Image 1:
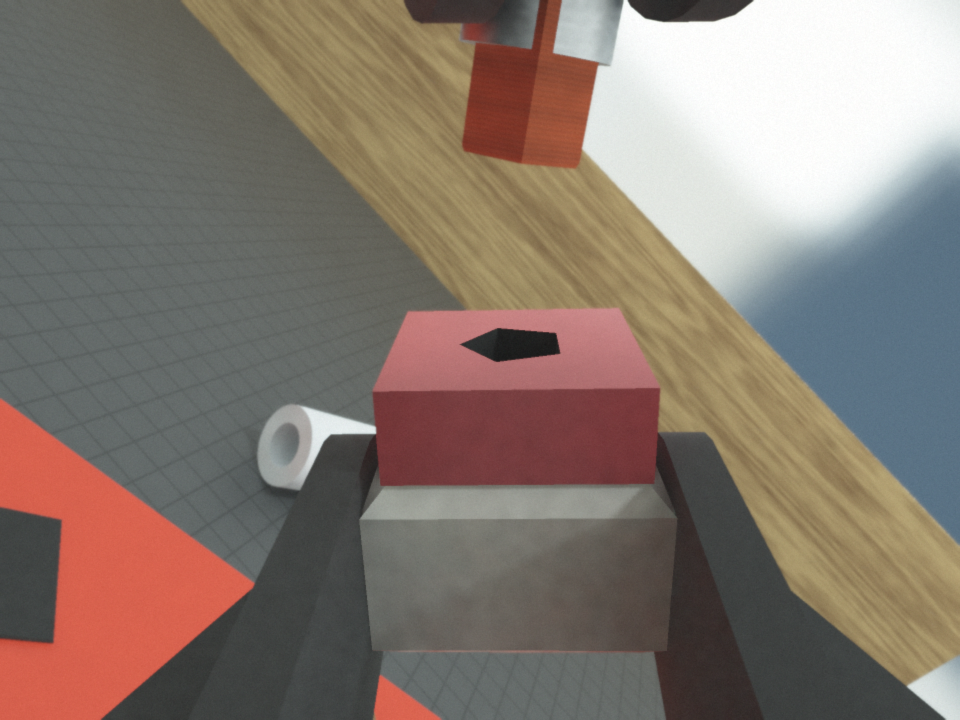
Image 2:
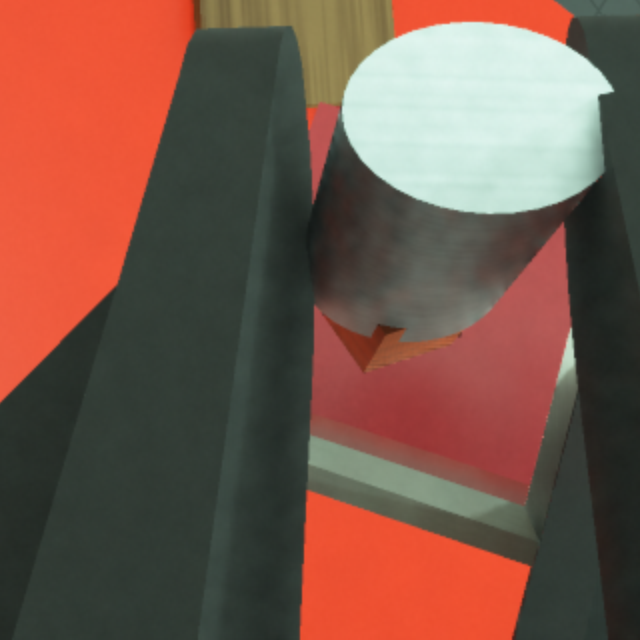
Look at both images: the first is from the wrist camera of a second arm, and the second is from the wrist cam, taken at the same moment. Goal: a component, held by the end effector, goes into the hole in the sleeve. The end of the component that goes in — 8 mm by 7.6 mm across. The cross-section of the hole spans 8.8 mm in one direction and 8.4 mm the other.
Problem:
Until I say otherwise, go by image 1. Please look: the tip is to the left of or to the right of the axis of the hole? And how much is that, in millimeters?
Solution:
right, 0.6 mm
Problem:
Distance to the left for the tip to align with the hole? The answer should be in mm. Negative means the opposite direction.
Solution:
0.6
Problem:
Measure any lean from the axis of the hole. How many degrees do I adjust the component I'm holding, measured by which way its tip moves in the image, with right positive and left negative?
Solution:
10.1°
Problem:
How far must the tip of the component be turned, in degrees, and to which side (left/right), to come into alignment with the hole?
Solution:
10.1 degrees, right
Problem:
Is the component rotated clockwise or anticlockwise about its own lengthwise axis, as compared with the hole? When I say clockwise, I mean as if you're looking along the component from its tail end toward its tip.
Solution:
anticlockwise
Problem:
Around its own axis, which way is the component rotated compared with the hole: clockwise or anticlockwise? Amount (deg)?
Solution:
anticlockwise, 18.8°
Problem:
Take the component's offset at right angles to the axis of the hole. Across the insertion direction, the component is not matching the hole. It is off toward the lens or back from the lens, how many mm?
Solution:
Toward the lens, 6.0 mm.
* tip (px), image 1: x=519, y=158
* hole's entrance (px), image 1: x=513, y=343
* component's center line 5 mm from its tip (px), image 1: x=531, y=81
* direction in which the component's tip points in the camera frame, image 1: [-0.15, 0.93, 0.35]
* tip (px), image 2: x=386, y=298
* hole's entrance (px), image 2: x=417, y=279
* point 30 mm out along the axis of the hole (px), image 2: x=402, y=88
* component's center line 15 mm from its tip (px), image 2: x=428, y=219
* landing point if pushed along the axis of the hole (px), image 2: x=396, y=370
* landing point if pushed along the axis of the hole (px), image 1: x=521, y=368
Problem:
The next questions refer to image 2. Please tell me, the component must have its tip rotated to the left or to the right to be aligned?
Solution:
To the right.
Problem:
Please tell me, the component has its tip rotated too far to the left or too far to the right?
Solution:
Too far to the left.
